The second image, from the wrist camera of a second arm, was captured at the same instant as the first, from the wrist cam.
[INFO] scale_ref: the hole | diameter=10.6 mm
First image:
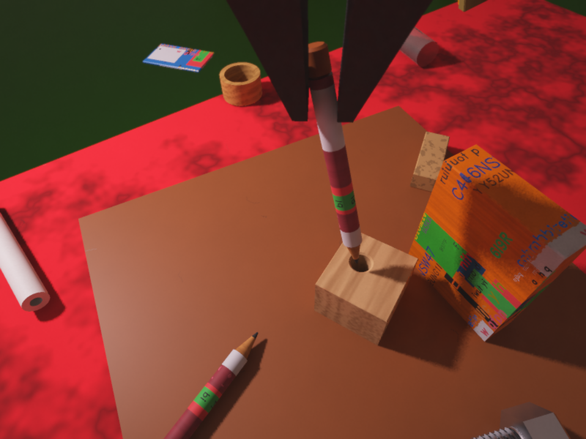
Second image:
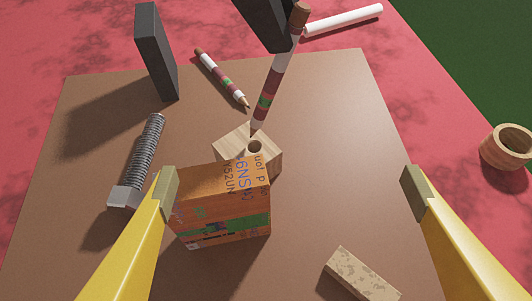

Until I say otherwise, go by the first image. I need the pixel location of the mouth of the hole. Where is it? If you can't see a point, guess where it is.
x=361, y=262

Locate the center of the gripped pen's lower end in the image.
x=356, y=262

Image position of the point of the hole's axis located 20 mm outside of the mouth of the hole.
x=365, y=240

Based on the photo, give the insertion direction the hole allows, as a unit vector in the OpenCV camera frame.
[0.03, 0.61, 0.79]

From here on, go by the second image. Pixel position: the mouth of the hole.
x=254, y=146

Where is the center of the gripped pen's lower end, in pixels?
x=250, y=137

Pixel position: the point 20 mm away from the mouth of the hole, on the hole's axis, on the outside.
x=252, y=131

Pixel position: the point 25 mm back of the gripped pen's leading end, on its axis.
x=259, y=114

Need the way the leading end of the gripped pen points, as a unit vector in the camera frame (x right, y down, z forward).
[-0.30, 0.61, 0.74]

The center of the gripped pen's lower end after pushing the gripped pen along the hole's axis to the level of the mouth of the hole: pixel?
x=250, y=141

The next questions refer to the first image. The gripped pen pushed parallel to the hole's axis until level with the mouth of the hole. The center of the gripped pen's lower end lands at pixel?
x=355, y=268

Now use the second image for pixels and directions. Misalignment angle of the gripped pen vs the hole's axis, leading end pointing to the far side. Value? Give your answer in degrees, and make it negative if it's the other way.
-4

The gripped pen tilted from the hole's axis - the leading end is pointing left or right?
left

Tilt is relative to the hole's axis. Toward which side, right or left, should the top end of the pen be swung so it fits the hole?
left

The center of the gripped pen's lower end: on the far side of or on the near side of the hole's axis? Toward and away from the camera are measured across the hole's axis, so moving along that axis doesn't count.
far side

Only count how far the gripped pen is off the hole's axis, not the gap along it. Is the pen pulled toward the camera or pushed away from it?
pushed
